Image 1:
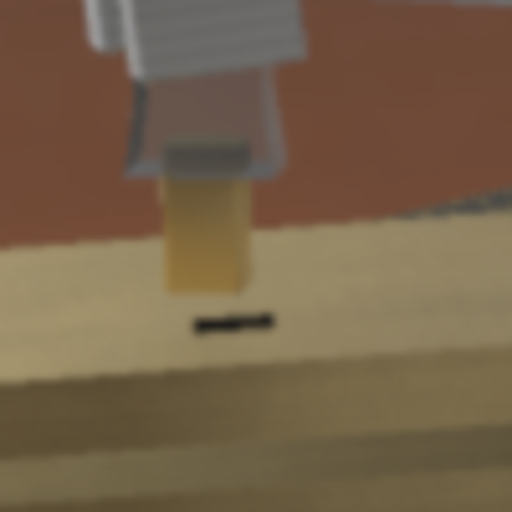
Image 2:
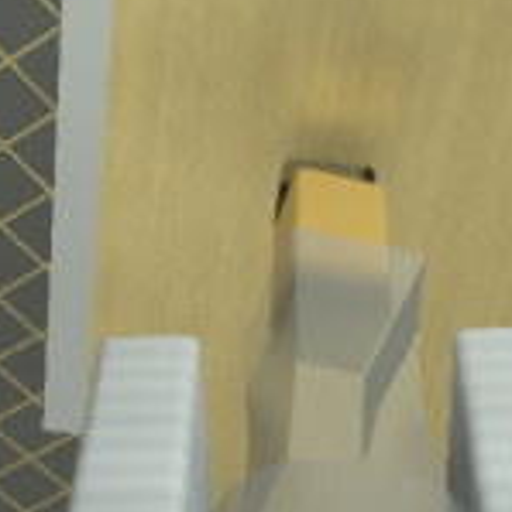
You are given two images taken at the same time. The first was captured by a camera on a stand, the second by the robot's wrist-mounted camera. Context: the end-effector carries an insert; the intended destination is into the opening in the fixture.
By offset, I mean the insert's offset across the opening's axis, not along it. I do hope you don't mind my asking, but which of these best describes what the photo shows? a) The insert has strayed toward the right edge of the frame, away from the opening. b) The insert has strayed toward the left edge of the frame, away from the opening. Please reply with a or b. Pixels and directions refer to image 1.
b
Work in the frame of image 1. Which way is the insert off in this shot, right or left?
It's off to the left.
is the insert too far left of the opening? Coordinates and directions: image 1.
yes
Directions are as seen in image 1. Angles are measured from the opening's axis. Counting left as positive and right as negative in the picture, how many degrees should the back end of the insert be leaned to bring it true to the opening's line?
3°
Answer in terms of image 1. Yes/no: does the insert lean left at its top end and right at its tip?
no
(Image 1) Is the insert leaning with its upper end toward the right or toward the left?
Its upper end is leaning toward the right.
